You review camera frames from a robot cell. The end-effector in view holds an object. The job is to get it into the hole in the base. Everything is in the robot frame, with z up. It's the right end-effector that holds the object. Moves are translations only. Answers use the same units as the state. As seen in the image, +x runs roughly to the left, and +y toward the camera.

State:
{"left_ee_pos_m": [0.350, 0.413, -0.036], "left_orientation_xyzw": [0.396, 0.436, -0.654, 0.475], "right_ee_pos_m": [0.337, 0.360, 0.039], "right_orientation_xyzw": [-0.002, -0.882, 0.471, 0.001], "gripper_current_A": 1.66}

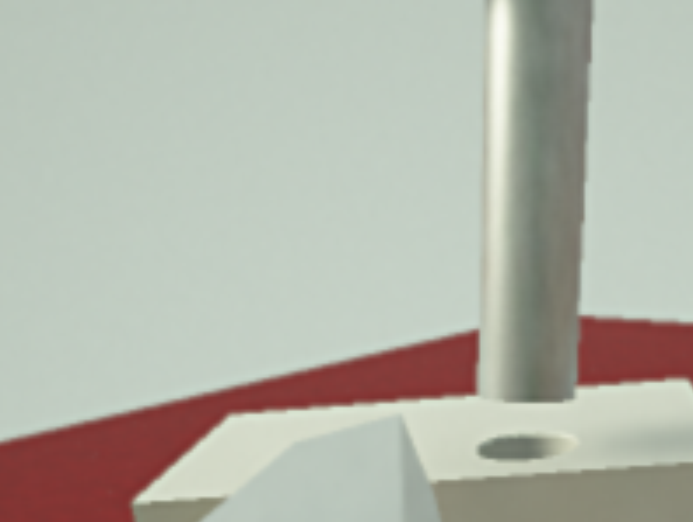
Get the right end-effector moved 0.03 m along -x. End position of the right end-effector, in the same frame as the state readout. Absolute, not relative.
[0.307, 0.360, 0.039]
